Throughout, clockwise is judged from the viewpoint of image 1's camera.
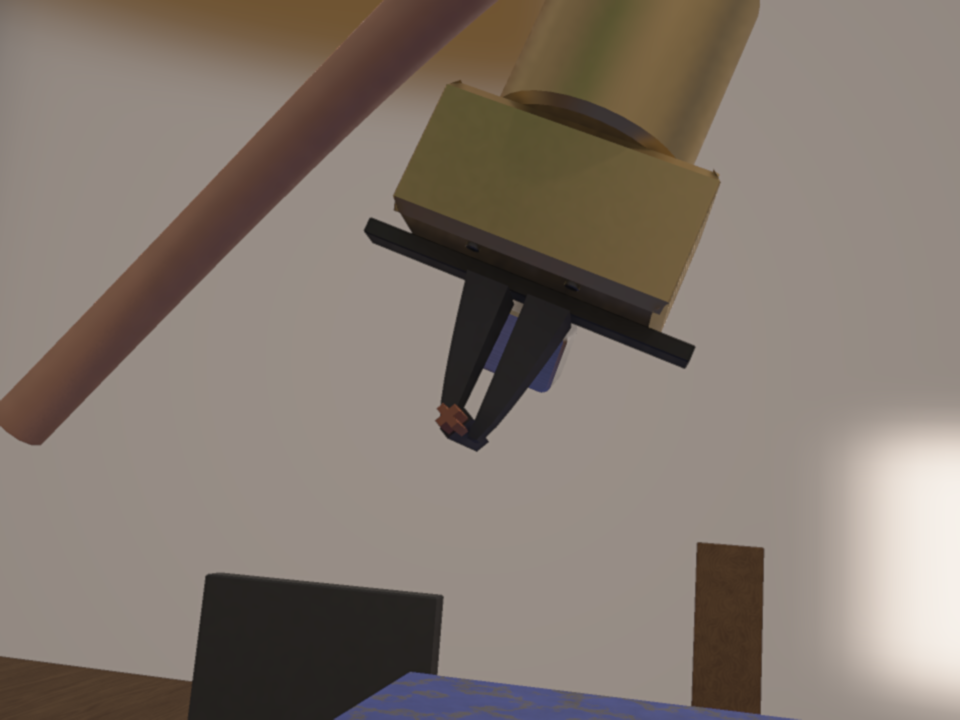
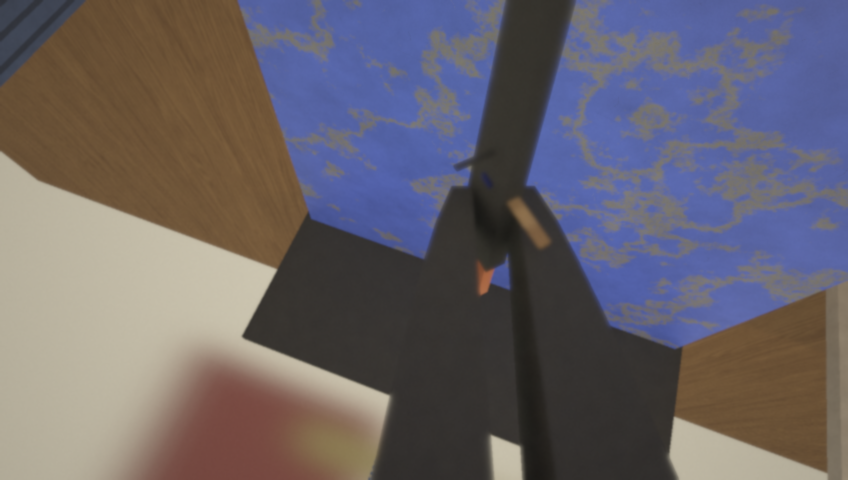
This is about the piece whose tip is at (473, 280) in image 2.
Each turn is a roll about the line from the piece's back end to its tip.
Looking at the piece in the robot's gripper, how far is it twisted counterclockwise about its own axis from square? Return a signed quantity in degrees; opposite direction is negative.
-27
